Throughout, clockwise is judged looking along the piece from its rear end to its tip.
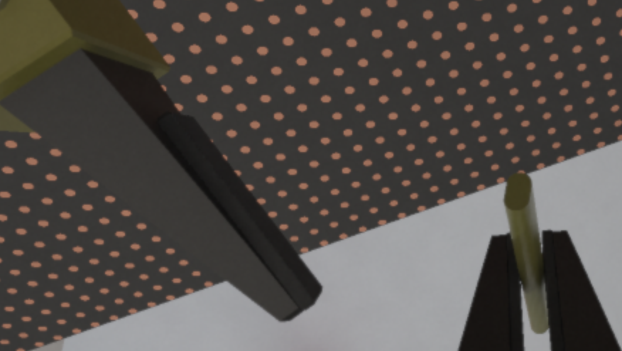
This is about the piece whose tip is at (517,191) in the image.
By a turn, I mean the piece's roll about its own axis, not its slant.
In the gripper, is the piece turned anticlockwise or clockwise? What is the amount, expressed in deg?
11° anticlockwise
